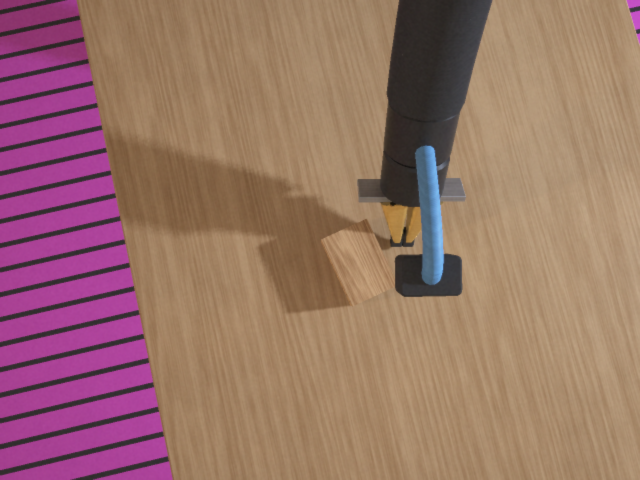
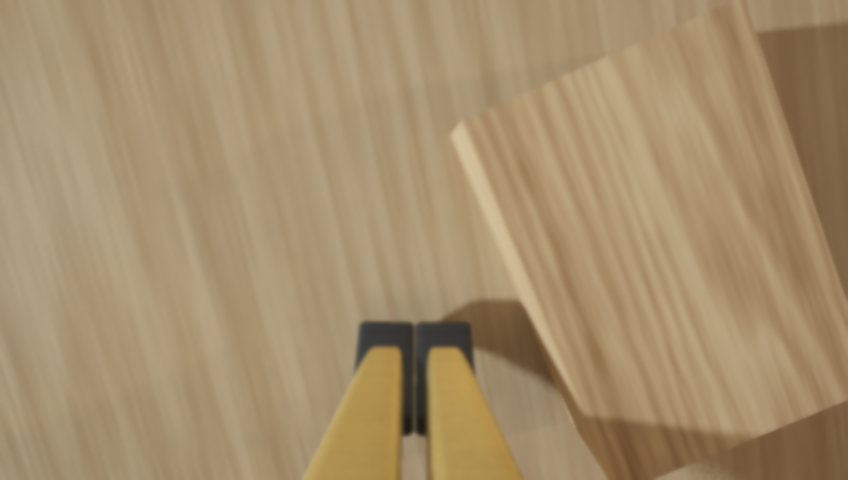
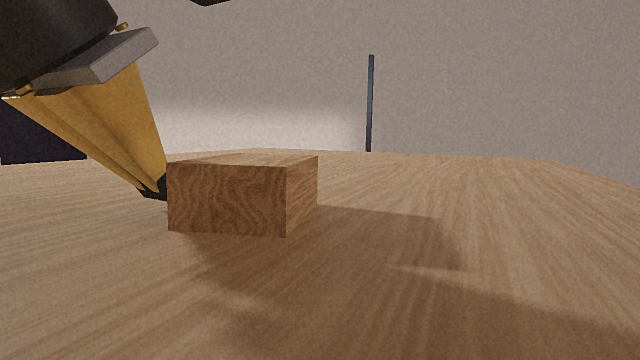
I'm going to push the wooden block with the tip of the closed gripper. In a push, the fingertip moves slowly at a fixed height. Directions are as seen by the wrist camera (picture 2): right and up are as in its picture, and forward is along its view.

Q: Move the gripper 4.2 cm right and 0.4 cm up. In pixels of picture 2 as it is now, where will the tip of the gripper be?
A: (634, 312)

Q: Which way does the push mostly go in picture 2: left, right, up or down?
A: right

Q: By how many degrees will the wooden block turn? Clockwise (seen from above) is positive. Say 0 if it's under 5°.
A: -36
